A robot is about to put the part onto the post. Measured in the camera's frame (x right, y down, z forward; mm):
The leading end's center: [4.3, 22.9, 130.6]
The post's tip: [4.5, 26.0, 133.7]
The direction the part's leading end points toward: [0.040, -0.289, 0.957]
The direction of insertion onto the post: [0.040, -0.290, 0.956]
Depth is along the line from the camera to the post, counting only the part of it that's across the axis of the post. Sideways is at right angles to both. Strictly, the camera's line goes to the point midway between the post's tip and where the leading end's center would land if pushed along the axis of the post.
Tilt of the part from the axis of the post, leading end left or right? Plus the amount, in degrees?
0 degrees
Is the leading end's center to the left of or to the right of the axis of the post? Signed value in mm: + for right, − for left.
0
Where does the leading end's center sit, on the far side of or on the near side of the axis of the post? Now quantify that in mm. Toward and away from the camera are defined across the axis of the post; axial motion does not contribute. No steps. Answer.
near side, 4 mm
